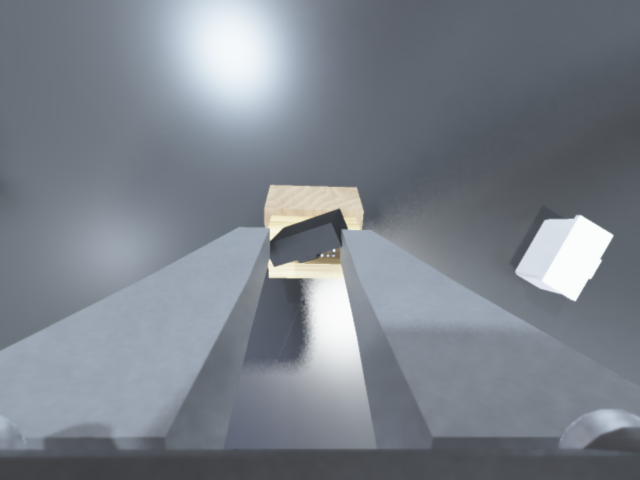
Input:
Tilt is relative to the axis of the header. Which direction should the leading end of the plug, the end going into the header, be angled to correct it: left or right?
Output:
left

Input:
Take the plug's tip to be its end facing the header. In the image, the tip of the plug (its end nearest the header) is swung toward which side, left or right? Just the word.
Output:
right

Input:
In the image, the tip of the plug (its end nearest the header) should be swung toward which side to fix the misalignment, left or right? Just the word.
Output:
left

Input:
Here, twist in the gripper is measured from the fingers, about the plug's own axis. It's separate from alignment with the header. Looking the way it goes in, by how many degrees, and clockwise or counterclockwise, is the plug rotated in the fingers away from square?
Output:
It's rotated 25.6° counterclockwise away from square.

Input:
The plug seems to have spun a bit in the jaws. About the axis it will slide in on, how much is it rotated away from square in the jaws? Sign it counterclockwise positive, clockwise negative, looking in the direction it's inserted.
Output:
25.6°

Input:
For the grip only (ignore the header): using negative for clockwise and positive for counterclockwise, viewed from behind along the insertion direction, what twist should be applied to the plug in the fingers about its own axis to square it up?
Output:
-25.6°

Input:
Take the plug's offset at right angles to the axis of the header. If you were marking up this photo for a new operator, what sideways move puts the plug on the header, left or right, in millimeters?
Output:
Left, 1 mm

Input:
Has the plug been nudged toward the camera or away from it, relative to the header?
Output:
Toward it

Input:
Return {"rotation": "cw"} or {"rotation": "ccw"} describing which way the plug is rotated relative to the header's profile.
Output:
{"rotation": "ccw"}
